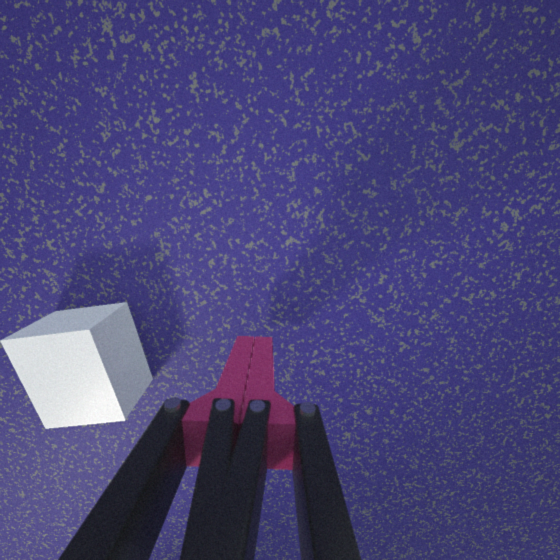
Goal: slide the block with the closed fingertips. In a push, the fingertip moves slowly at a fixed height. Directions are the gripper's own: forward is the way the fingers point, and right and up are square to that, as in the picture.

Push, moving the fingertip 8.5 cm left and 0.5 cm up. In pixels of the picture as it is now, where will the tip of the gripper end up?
[72, 337]

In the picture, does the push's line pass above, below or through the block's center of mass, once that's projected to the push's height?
Above it

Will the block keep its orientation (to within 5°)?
No

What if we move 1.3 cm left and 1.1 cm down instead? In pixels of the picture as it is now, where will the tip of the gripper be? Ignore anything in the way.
[227, 371]

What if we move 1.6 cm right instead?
[288, 354]

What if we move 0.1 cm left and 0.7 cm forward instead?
[254, 345]
